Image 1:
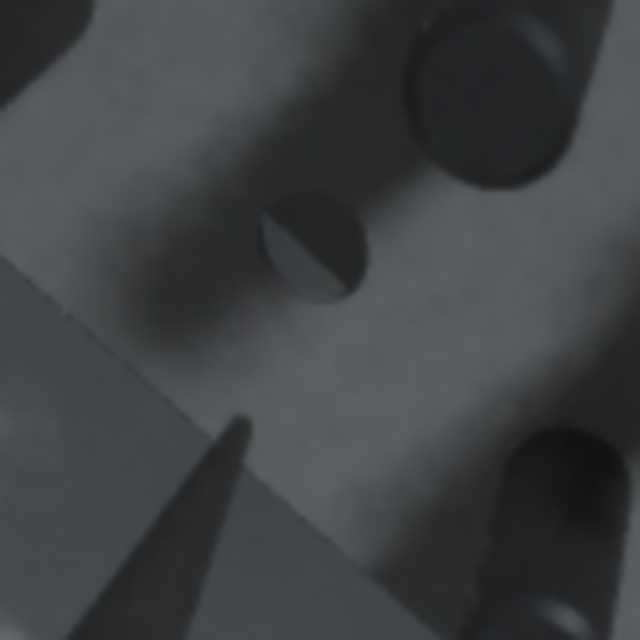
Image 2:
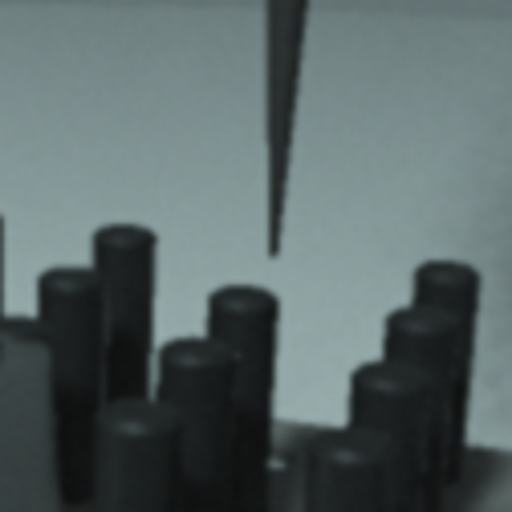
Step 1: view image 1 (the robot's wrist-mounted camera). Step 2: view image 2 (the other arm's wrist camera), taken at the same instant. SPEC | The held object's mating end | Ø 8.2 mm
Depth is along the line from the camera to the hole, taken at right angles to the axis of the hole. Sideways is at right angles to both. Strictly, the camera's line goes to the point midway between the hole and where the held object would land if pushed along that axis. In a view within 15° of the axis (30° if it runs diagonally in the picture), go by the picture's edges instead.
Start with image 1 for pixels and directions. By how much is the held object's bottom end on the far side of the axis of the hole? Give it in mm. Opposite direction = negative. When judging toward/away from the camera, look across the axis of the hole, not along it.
1.5

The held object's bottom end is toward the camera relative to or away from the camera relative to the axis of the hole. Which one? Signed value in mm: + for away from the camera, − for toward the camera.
1.5

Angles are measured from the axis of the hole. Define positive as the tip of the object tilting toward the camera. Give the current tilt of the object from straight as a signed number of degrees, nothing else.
1.5
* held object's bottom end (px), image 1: (241, 426)
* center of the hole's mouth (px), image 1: (313, 248)
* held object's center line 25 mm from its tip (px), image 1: (161, 582)
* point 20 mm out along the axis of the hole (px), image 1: (268, 327)
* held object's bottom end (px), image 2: (273, 256)
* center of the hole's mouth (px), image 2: (271, 456)
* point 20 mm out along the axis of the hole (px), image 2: (278, 344)
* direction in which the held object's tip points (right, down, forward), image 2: [-0.06, 0.93, 0.37]
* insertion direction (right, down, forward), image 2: [-0.06, 0.92, 0.39]
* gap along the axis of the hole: 34.5 mm
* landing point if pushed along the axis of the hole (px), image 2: (262, 452)
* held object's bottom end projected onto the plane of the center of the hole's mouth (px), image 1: (323, 275)

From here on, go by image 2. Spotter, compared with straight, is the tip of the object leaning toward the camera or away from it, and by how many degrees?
Toward the camera, 1.6°

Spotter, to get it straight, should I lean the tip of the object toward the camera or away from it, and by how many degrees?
Away from the camera, 1.6°

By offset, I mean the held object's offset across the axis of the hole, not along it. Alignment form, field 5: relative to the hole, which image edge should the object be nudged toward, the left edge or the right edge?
Right edge

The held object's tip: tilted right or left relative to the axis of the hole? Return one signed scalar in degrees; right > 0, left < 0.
0.4
